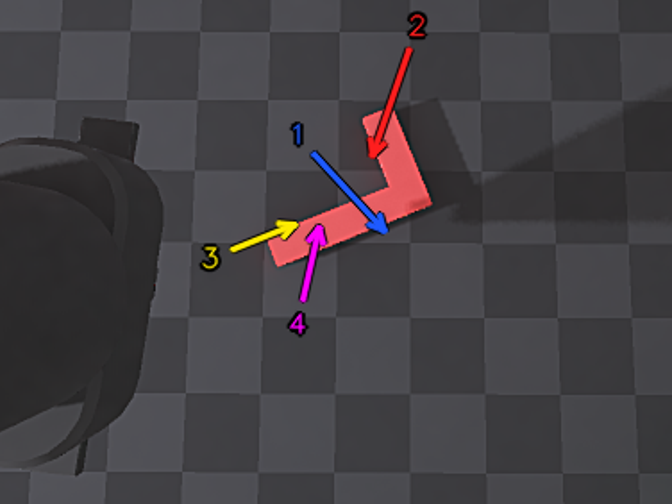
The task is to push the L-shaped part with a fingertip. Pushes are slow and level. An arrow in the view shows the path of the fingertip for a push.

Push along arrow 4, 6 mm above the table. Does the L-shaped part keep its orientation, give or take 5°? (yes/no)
no
